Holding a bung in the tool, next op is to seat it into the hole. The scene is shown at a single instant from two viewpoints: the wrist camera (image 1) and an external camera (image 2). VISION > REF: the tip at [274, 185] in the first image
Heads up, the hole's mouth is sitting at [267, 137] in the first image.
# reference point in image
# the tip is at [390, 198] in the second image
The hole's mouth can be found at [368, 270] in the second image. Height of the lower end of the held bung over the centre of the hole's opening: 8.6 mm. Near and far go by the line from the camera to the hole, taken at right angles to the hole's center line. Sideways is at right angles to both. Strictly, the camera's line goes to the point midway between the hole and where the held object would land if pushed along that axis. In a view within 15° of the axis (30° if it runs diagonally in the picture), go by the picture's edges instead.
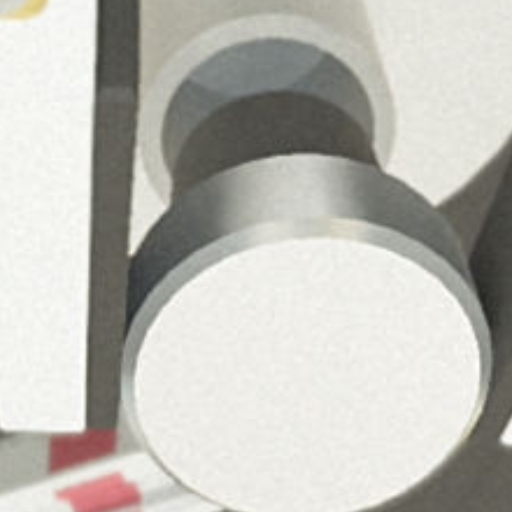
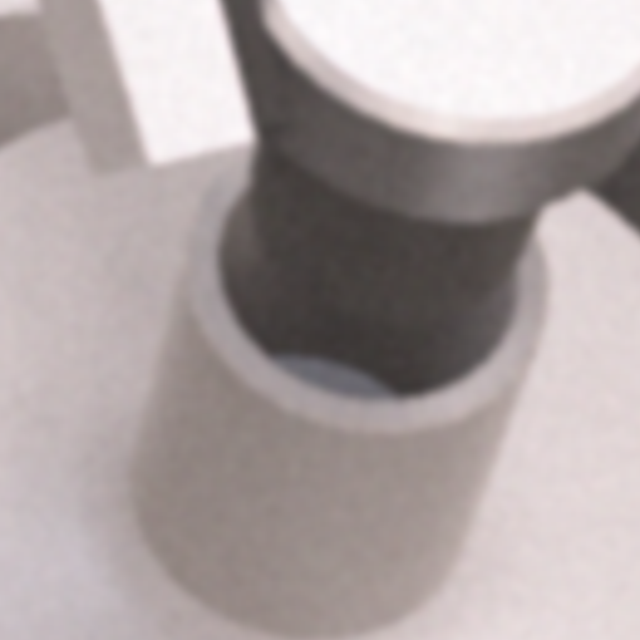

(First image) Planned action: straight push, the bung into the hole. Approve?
Yes. It's lined up and straight, so slide it straight in.
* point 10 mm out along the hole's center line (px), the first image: [276, 193]
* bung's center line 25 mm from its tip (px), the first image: [301, 360]
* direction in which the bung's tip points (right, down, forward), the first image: [0.02, -0.57, 0.82]
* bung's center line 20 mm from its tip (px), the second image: [446, 18]
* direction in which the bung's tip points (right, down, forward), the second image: [0.03, 0.54, 0.84]
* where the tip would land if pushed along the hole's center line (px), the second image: [368, 270]
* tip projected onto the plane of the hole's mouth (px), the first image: [267, 137]
